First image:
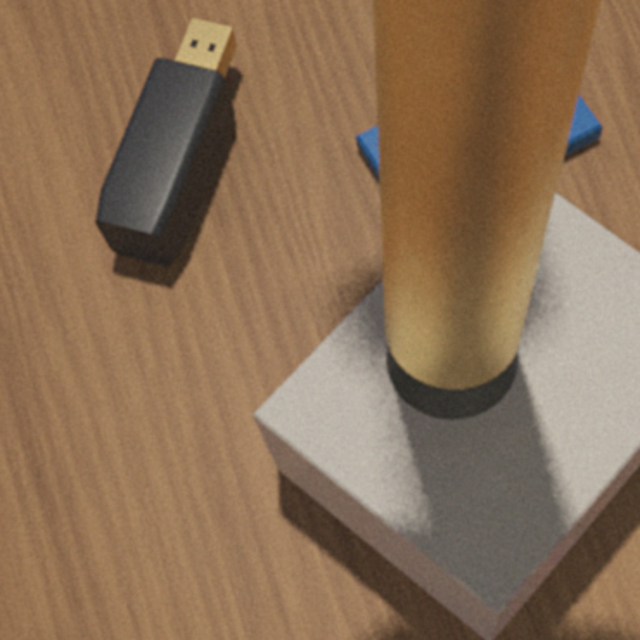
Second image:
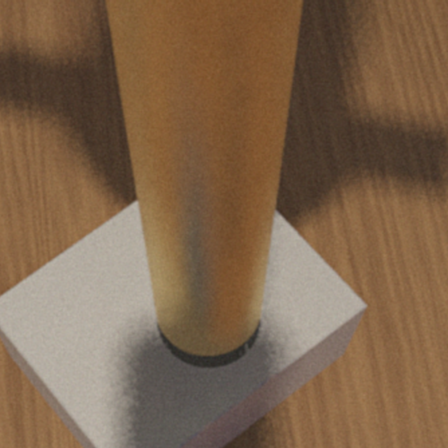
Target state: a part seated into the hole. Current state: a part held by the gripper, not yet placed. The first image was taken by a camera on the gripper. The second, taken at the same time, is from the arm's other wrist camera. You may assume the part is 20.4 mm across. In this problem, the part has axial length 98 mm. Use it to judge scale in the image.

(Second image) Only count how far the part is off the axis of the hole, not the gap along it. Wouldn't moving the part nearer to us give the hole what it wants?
No
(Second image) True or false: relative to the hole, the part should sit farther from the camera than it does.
True
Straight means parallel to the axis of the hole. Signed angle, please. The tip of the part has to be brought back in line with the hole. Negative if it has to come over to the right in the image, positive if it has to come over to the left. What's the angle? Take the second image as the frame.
2°
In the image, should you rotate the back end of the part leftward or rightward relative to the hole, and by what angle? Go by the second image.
Rightward, 2°
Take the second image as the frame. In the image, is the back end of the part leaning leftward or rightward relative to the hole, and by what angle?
Leftward, 2°
